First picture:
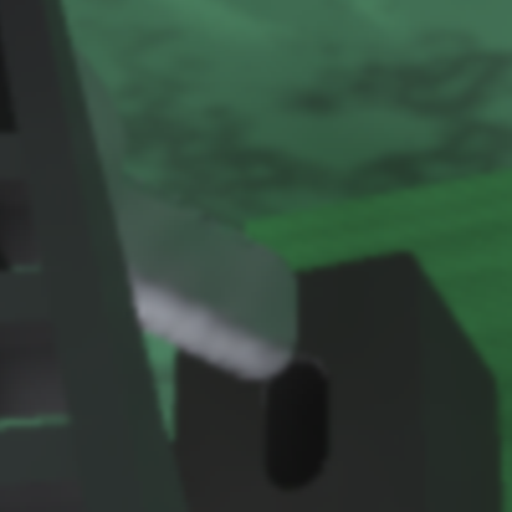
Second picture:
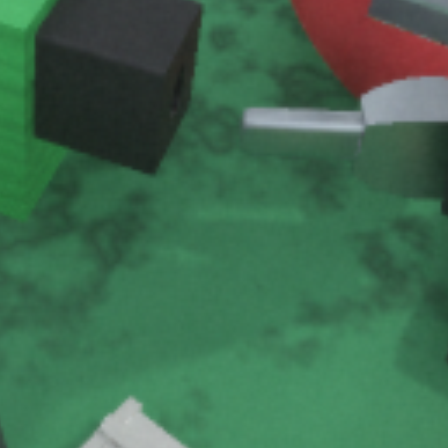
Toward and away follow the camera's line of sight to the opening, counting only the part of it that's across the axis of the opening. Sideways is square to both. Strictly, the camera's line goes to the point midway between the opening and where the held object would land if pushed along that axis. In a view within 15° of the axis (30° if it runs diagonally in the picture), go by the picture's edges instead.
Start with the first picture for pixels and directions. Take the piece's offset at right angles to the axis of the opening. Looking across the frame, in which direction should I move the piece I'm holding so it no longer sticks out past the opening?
To the left.
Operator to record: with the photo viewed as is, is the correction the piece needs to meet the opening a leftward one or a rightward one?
Leftward
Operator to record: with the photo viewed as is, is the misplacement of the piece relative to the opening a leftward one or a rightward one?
Rightward
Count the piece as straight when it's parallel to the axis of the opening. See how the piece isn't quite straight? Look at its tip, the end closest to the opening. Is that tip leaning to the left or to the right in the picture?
Right
